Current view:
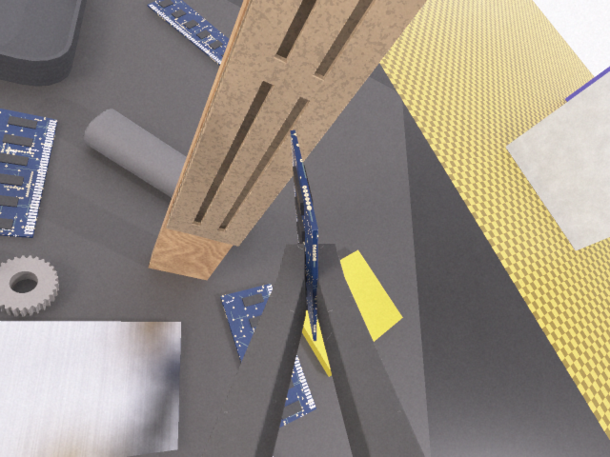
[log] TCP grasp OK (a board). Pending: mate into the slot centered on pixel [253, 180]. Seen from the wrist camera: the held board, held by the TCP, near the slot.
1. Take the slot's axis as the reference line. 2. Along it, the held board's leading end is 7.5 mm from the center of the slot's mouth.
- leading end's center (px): (297, 213)
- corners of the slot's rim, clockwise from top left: (299, 98), (309, 102), (224, 232), (217, 230)
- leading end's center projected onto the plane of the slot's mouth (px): (298, 198)
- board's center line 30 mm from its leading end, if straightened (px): (294, 285)
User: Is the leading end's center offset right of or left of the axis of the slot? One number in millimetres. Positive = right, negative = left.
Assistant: 18
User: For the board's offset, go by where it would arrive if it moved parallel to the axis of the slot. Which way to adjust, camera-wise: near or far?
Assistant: Near.
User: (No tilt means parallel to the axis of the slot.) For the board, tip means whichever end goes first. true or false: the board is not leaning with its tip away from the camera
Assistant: false
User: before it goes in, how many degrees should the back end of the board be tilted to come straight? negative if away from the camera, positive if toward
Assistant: -4.6°
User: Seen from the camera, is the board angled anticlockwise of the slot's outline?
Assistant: Yes
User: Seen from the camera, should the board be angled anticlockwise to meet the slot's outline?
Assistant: No
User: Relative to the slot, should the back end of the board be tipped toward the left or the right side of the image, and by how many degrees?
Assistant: Toward the left side, 10.9 degrees
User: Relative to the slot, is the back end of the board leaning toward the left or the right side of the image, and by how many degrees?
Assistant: Toward the right side, 10.9 degrees
